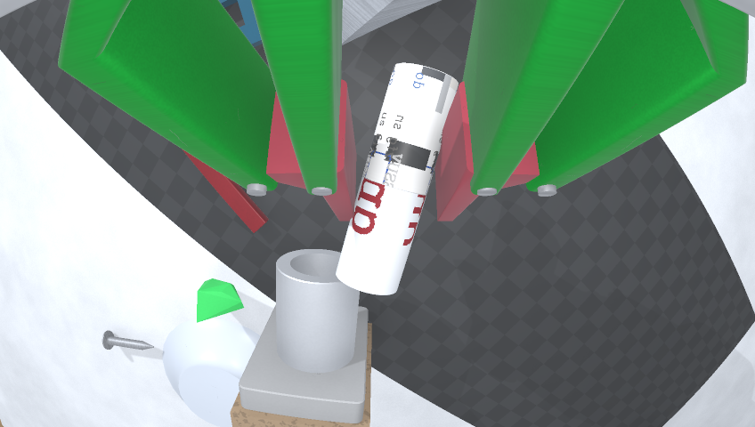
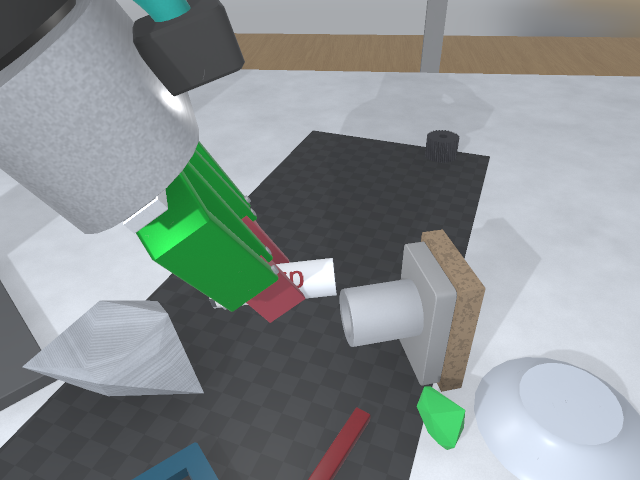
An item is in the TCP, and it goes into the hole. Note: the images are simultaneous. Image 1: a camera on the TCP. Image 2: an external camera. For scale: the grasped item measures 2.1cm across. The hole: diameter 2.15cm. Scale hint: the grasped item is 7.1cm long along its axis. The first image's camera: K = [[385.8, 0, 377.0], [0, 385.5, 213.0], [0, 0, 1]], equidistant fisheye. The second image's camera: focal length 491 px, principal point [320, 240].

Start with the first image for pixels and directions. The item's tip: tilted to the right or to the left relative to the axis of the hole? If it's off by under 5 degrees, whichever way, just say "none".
Left
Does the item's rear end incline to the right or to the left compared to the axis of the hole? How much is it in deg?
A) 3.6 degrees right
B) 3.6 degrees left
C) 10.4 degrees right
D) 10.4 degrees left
C
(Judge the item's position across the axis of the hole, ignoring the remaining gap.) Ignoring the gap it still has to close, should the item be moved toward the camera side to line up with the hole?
No
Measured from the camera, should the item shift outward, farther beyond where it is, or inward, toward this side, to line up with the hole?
Outward
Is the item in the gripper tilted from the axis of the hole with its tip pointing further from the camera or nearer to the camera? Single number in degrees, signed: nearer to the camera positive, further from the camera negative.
5.3
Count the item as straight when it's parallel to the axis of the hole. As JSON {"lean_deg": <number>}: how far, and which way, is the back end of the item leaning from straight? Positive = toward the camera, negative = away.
{"lean_deg": -5.3}
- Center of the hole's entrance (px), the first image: [319, 264]
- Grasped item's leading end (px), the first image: [366, 282]
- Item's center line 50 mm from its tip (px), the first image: [409, 133]
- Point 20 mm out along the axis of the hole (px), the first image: [322, 212]
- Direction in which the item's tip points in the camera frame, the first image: [-0.27, 0.95, 0.16]
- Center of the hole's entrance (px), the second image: [346, 317]
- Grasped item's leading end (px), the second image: [335, 276]
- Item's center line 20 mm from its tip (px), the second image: [300, 280]
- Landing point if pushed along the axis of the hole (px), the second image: [338, 275]
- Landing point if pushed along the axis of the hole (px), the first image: [365, 287]
